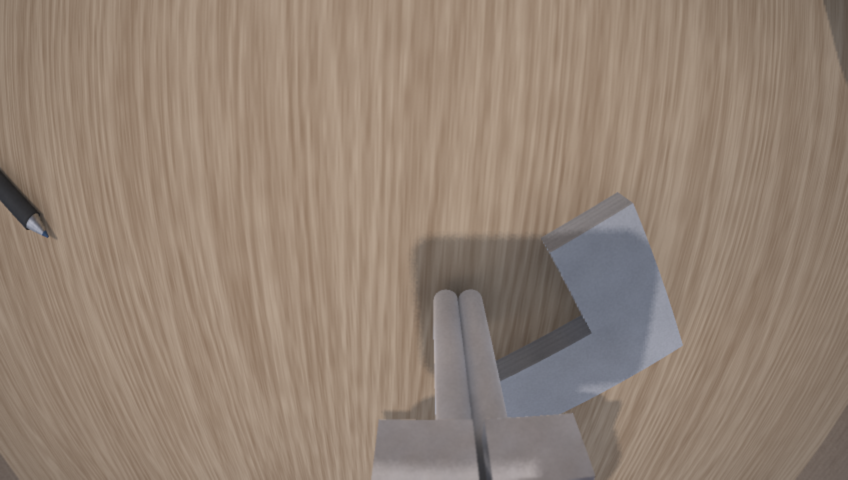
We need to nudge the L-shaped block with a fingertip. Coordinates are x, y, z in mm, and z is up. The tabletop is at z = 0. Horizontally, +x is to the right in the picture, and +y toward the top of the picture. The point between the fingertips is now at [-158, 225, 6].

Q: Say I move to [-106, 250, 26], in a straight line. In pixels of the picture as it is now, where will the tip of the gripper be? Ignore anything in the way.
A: [650, 270]

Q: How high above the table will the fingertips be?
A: 26 mm

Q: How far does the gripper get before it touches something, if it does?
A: All the way

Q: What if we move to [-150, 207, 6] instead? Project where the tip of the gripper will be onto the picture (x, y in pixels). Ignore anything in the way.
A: [479, 359]
